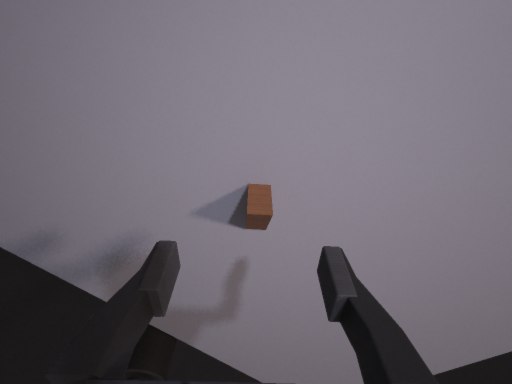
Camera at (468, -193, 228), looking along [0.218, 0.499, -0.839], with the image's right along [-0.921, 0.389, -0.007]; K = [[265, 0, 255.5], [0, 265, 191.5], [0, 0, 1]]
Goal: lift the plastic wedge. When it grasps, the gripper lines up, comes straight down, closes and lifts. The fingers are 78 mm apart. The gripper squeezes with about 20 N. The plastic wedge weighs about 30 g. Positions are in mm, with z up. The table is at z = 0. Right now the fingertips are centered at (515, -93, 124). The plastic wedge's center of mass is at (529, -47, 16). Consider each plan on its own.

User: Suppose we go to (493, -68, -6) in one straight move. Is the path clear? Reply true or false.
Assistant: false

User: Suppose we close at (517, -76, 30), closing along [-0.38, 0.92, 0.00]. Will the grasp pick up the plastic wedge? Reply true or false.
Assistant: false

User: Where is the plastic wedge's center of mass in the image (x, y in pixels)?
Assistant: (258, 210)

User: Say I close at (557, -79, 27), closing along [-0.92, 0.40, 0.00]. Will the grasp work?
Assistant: No.

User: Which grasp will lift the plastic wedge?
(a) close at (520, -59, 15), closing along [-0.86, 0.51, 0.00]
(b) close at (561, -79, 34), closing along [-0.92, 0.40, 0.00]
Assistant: (a)

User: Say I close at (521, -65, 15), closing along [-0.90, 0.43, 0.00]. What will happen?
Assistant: It's held firmly, and lifts cleanly.

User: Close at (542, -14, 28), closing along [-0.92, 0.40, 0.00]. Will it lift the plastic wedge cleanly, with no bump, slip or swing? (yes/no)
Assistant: no

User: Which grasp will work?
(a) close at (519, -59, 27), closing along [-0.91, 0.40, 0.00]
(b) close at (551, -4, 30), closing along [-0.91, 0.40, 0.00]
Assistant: (a)
